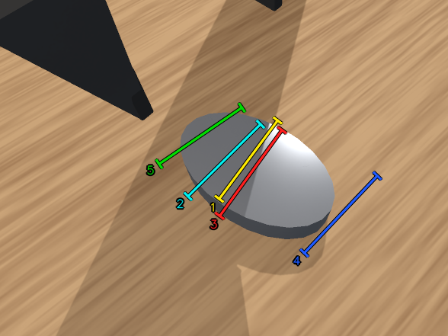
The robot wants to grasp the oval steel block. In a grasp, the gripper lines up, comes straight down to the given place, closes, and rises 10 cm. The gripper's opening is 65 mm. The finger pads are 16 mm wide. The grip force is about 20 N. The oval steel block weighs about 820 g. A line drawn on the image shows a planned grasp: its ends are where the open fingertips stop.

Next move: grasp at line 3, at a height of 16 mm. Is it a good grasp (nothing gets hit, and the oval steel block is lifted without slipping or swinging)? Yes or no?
Yes
